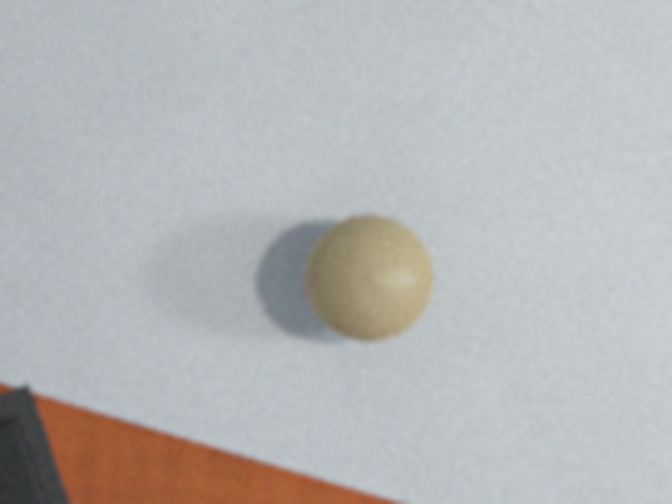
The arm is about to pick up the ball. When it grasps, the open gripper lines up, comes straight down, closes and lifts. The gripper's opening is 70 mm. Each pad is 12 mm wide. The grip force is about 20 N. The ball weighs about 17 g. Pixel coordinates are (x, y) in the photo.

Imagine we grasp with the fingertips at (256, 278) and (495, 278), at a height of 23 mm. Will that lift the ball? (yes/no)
yes
